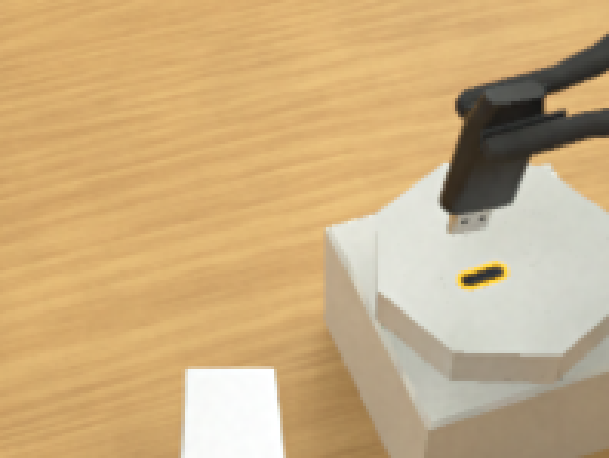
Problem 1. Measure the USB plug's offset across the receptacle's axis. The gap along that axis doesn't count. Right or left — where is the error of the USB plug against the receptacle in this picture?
Left
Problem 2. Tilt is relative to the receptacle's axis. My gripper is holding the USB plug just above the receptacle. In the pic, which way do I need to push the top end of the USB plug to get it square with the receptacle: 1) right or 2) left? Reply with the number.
2
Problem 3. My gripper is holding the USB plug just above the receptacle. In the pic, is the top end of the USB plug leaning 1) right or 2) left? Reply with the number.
1
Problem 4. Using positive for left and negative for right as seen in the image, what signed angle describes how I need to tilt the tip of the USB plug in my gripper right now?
-8°
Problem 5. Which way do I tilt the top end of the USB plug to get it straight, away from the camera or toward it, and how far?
Toward the camera, 4 degrees
